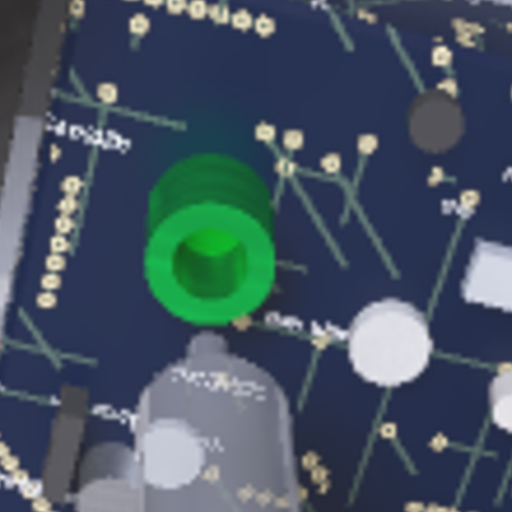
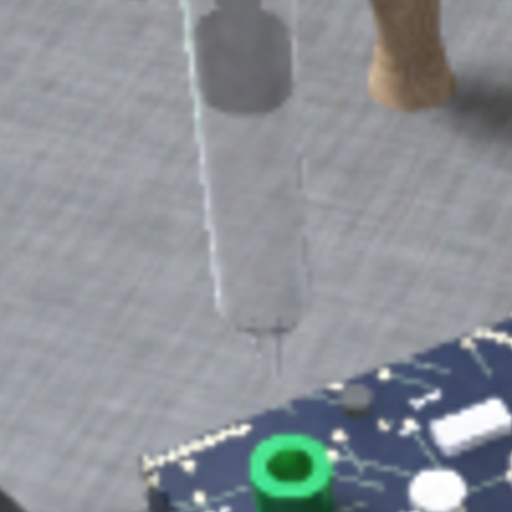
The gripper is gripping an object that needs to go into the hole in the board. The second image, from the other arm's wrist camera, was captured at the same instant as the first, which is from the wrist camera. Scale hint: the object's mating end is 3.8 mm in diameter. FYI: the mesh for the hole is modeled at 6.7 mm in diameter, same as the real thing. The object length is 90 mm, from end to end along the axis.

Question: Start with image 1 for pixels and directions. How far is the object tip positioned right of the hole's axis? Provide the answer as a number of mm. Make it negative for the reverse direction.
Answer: 0
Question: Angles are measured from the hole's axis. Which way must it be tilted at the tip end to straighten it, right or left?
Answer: right
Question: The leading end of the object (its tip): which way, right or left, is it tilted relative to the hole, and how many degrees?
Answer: Left, 2.1°
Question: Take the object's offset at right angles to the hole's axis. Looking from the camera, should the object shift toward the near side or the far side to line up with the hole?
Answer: Far side
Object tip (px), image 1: (207, 348)
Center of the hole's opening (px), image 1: (210, 265)
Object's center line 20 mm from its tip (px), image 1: (216, 484)
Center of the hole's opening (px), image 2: (290, 466)
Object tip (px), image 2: (270, 369)
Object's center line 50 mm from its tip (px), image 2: (240, 27)
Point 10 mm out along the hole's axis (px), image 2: (284, 414)
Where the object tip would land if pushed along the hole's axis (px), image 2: (282, 460)
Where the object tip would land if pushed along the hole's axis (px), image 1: (208, 248)
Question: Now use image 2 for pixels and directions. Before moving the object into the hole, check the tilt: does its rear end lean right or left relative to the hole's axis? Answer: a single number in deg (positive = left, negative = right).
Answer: -1.8
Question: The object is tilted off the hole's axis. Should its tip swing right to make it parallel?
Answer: Yes
